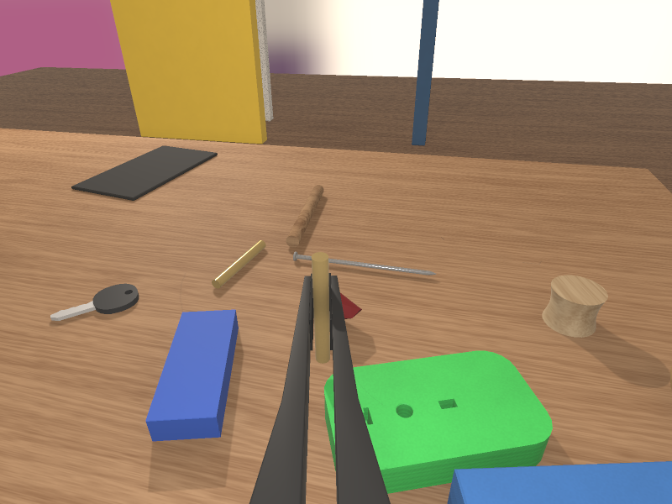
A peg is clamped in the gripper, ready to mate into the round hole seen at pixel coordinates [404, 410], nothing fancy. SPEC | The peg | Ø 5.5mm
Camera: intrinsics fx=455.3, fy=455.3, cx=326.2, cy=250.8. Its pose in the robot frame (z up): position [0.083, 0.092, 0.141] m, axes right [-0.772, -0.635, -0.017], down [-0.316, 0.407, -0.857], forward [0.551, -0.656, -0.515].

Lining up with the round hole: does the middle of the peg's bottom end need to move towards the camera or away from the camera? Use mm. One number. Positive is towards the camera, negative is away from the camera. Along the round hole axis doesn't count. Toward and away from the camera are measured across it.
17.7
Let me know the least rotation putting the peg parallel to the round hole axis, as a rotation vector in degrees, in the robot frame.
[2, 2, 0]
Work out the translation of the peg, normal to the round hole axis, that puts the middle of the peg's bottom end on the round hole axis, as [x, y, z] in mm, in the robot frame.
[-34.6, -2.1, 0.0]
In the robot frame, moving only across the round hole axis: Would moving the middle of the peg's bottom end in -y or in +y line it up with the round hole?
-y
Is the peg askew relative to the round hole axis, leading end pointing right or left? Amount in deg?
left, 0.3°
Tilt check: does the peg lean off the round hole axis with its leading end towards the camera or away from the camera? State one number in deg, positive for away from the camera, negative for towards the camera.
2.5
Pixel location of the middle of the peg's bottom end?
[322, 357]
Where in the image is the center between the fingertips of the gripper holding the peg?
[321, 287]
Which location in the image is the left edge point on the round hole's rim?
[396, 409]
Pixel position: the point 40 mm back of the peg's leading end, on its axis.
[320, 271]
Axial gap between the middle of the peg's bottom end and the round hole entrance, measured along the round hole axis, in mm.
5.1 mm
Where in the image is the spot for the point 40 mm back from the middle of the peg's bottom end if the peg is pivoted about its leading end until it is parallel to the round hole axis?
[320, 268]
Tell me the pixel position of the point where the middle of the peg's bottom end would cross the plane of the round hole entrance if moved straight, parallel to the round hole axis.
[323, 367]
